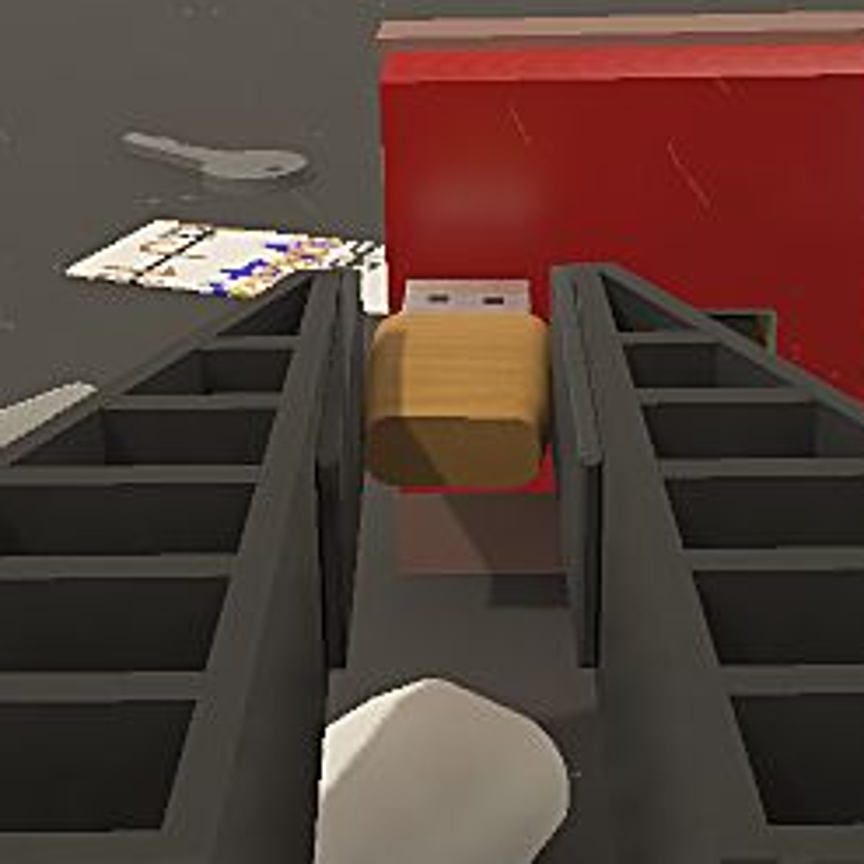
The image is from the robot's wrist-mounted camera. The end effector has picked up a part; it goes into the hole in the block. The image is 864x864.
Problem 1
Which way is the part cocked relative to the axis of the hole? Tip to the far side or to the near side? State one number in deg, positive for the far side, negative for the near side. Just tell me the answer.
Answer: -1
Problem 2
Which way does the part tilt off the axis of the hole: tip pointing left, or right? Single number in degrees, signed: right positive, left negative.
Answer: 0
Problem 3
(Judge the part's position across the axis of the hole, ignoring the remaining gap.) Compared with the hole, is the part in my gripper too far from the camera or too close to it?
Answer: It's too close to the camera.
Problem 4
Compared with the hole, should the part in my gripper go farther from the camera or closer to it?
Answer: It should go farther from the camera.
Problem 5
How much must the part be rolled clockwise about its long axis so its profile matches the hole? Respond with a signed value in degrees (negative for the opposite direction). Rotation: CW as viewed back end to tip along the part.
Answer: -1
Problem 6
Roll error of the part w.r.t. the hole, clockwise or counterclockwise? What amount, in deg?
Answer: 1 degree clockwise
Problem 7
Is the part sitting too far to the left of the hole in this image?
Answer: Yes
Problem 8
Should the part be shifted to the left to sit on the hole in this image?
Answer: No
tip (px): (468, 300)
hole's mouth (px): (710, 337)
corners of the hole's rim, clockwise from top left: (650, 315), (771, 314), (770, 359), (649, 360)
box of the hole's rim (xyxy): [649, 314, 771, 360]
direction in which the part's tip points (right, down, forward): [0.06, -0.36, 0.93]
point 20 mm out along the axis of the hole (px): (728, 414)
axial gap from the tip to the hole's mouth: 10.5 mm
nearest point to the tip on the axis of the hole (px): (719, 375)
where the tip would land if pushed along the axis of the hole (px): (472, 265)
